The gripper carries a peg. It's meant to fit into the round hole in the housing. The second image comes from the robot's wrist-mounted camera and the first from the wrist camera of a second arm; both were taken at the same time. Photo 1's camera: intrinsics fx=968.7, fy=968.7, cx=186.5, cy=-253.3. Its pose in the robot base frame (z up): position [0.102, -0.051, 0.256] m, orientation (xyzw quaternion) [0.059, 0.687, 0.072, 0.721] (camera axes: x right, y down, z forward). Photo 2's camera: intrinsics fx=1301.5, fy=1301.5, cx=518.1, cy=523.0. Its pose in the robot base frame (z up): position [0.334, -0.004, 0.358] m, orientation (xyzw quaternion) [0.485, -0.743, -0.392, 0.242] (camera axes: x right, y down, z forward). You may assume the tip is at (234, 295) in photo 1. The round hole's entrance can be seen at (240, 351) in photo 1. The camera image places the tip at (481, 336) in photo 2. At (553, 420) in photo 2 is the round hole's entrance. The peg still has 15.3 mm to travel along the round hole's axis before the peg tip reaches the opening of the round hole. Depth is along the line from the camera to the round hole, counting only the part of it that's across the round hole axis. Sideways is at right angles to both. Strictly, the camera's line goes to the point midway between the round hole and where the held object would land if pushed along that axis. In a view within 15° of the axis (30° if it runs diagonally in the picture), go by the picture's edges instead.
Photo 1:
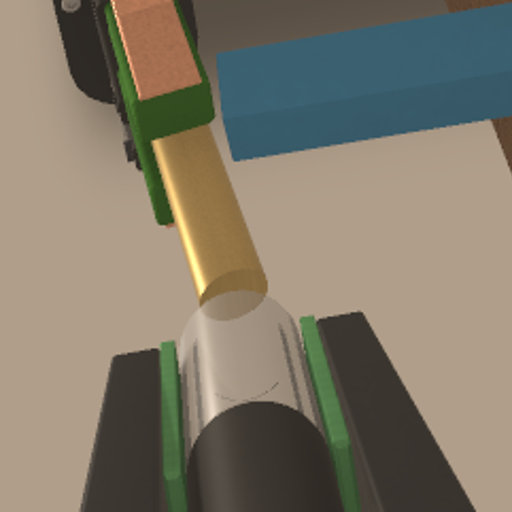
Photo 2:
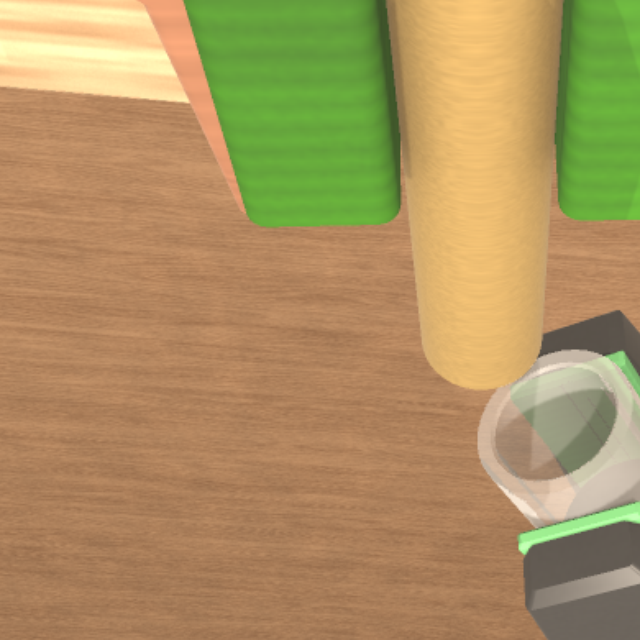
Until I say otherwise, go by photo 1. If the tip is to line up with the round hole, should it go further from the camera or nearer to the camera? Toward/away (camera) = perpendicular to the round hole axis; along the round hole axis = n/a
nearer
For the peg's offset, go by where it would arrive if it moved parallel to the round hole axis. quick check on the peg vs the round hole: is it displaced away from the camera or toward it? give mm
away from the camera, 1 mm
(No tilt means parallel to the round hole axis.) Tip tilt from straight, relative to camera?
25° away from the camera.
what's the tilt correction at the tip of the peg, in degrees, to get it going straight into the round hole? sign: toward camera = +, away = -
+25°
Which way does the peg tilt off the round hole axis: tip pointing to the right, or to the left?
right
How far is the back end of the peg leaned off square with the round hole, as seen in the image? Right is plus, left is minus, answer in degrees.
-9°
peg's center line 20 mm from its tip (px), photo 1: (200, 194)
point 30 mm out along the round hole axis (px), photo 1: (223, 242)
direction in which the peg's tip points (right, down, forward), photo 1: [0.25, 0.39, -0.88]
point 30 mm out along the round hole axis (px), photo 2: (415, 238)
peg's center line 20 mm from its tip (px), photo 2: (479, 208)
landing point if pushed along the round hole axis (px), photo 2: (545, 419)
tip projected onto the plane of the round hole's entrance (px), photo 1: (243, 356)
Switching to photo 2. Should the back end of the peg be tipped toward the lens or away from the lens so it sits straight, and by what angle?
Away from the lens, 20°
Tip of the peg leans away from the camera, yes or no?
Yes
